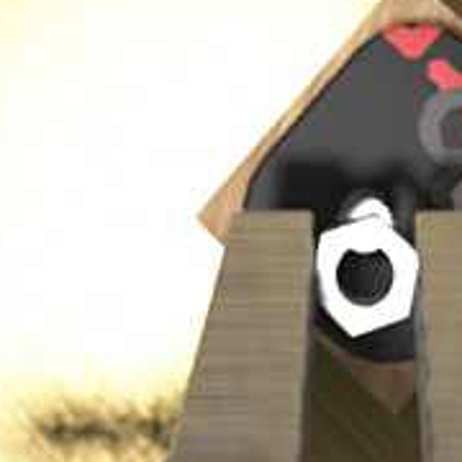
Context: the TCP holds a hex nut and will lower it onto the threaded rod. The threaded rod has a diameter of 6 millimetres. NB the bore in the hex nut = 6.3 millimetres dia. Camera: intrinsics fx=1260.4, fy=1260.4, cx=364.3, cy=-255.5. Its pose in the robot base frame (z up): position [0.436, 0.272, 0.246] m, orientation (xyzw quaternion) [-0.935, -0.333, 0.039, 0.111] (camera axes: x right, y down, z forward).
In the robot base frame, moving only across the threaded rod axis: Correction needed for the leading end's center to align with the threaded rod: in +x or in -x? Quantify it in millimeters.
-x, 2 mm

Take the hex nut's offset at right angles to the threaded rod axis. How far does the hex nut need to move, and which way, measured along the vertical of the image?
3 mm toward the top

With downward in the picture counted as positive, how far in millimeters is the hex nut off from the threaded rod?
+3 mm

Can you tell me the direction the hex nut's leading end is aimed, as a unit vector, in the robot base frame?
[0.00, 0.00, -1.00]

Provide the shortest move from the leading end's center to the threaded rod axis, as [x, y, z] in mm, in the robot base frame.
[-1.8, 2.1, 0.0]

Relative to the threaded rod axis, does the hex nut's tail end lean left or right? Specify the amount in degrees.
0.0°

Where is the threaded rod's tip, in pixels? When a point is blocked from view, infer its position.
(364, 224)

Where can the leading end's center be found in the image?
(364, 266)

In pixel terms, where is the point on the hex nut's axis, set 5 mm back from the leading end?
(364, 274)

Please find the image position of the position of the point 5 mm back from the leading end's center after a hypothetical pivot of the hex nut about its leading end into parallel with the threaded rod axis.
(364, 274)

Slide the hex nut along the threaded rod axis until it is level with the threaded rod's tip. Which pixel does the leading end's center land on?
(364, 250)

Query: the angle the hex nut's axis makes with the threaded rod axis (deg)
0.0°
